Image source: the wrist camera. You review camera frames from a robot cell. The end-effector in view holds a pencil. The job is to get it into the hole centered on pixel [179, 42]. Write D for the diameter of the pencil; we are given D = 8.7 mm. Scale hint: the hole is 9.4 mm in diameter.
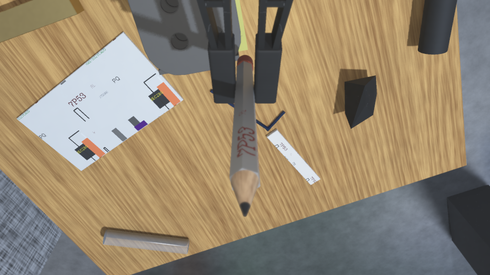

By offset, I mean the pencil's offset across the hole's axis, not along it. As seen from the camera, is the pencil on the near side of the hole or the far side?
far
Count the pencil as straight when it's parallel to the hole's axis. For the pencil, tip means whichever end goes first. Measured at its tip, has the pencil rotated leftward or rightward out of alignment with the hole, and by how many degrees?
Rightward, 4°
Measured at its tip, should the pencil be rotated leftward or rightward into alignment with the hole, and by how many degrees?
Leftward, 4°
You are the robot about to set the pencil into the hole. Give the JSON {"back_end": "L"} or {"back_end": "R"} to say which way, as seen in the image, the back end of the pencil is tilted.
{"back_end": "L"}
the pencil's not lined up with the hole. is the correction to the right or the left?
to the left
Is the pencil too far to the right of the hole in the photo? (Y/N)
Y
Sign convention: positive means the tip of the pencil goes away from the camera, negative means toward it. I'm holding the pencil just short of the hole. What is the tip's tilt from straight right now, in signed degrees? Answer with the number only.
2
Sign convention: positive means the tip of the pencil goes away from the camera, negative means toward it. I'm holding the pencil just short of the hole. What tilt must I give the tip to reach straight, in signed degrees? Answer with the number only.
-2
